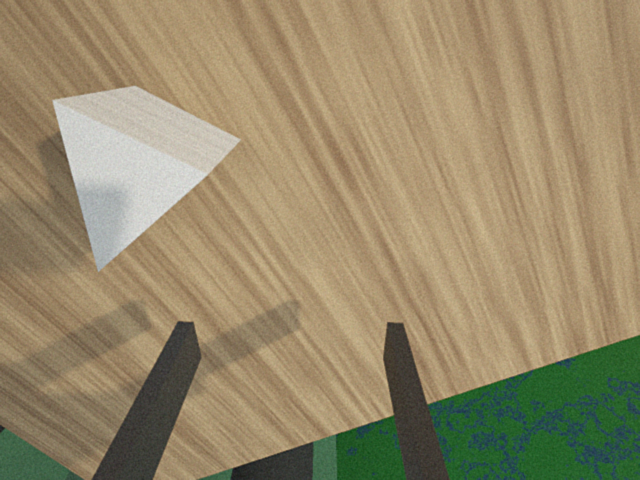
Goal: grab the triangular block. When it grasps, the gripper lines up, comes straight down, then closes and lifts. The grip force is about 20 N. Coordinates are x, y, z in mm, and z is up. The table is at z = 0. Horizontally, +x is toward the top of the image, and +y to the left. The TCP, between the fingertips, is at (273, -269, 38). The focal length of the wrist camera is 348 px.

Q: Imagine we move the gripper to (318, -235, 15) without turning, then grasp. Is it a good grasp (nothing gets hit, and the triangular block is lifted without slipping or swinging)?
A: Yes

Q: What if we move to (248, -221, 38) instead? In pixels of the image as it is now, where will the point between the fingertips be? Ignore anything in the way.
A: (158, 389)

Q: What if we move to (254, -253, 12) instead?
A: (260, 326)
